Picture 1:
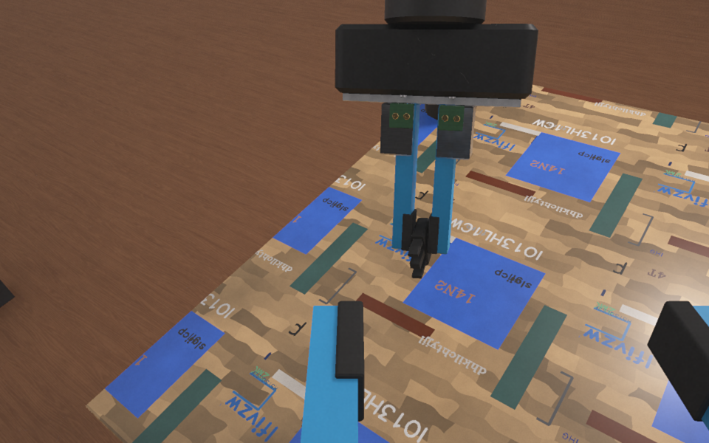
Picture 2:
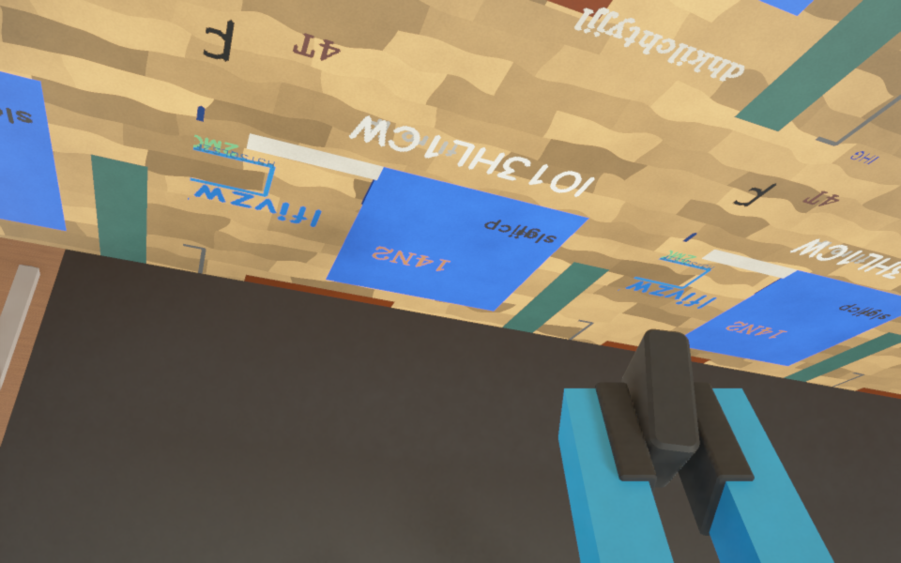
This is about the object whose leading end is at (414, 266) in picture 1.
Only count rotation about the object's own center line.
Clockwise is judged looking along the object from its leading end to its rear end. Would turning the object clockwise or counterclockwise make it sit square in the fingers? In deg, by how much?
Clockwise, 7°
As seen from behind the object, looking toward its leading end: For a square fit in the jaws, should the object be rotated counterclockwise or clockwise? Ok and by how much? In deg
Counterclockwise, 7°
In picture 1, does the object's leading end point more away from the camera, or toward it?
Toward
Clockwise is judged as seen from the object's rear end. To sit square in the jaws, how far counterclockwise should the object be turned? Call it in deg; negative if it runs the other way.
7
